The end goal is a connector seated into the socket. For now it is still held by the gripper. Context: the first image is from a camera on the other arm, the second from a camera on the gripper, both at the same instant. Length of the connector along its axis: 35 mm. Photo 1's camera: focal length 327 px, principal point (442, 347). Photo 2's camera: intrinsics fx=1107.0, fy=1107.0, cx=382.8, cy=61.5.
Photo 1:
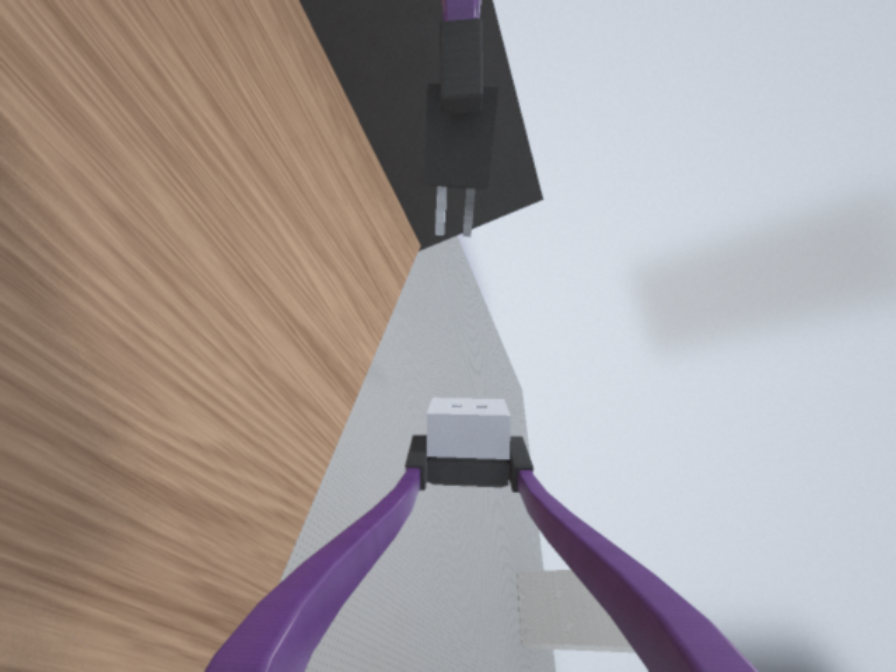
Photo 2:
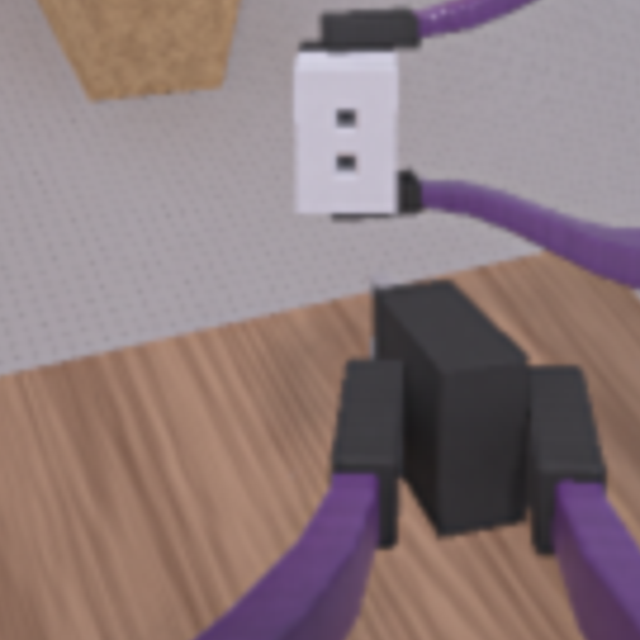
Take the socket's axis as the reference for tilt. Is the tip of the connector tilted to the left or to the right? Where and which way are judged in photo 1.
The tip is tilted to the left.

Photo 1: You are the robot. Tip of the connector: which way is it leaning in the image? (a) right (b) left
b

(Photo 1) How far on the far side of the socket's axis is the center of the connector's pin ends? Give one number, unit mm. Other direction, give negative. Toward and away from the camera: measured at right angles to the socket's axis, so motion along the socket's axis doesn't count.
-4.2

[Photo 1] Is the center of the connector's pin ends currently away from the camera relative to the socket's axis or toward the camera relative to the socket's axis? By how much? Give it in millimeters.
Toward, 4.2 mm

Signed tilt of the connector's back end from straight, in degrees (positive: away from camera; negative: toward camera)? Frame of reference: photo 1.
-16°

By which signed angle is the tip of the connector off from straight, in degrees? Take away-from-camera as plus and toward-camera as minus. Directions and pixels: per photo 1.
+16°

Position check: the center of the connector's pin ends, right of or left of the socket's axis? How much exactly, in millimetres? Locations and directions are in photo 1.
Left, 4.9 mm

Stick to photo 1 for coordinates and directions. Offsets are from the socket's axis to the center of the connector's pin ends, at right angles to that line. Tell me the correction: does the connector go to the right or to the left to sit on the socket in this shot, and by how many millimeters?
To the right, 4.9 millimeters
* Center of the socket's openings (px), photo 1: (468, 405)
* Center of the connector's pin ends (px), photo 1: (453, 235)
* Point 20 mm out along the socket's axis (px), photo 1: (468, 344)
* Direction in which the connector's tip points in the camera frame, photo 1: [-0.06, 0.92, 0.39]
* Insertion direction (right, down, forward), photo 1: [0.00, 0.99, 0.12]
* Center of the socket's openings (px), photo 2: (346, 143)
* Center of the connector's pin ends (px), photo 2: (378, 313)
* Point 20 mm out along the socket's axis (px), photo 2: (345, 184)
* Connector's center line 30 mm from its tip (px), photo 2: (467, 426)
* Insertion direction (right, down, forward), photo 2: [-0.03, -0.24, 0.97]
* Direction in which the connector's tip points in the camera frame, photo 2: [-0.29, -0.15, 0.94]
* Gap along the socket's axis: 52.5 mm
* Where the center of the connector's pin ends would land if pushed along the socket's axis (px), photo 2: (371, 170)
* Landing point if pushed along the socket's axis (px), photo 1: (452, 409)

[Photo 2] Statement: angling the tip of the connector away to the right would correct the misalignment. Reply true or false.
true

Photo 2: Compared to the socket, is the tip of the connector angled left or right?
Left.
